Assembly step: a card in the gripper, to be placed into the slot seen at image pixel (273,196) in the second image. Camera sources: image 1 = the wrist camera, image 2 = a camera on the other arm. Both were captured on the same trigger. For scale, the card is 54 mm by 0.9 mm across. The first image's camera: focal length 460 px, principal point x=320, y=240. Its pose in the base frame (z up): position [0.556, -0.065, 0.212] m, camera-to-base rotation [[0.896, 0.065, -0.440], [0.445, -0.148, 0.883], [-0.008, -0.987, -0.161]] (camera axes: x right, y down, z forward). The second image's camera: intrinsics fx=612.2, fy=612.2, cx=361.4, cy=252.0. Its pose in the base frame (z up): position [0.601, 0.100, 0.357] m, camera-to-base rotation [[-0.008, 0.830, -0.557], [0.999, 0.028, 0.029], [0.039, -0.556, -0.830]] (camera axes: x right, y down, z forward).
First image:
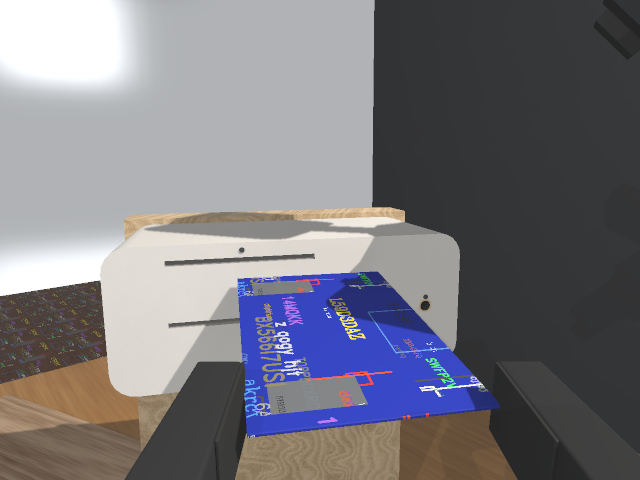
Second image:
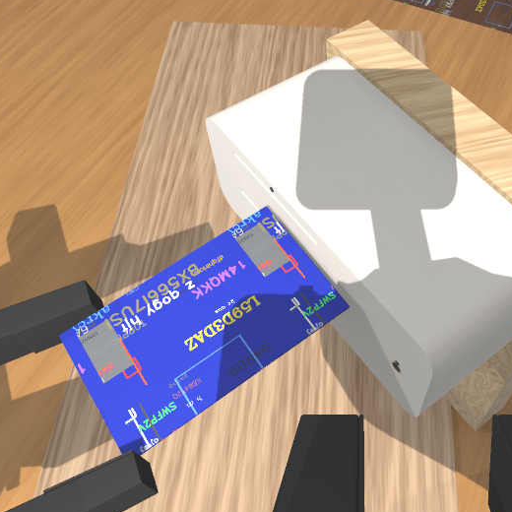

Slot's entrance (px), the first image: x=242, y=260
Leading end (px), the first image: x=309, y=275
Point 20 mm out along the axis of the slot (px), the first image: x=245, y=272
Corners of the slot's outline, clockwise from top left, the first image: x=165, y=261, x=313, y=253, x=314, y=258, x=165, y=266
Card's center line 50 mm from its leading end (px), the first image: x=340, y=337
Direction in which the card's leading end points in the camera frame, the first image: [-0.19, -0.27, 0.94]
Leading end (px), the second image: x=306, y=254
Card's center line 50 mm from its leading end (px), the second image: x=186, y=333
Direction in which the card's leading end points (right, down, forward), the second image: [0.80, -0.54, 0.26]
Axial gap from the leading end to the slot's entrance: 3 mm
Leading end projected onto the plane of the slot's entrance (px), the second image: x=312, y=249
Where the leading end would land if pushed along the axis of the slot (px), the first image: x=307, y=273

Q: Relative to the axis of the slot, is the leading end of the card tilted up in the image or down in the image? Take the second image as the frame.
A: Up

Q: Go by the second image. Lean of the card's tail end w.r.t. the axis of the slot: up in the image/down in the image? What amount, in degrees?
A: Down, 2 deg

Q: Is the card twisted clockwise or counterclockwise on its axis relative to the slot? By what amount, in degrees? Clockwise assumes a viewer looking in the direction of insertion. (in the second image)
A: 0 deg

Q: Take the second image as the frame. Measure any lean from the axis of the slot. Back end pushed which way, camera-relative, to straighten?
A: Toward the camera.

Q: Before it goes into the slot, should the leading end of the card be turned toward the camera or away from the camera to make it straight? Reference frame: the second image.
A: away

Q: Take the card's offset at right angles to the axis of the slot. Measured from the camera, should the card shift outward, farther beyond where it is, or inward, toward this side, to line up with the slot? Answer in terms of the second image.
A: Outward

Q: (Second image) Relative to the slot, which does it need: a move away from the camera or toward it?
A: away

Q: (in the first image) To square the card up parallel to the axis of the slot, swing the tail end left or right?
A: Right

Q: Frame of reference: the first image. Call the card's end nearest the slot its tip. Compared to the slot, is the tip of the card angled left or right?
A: Right.

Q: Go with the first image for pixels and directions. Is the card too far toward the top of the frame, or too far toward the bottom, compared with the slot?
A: Too far toward the bottom

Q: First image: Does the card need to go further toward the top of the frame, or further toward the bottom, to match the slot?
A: Further toward the top
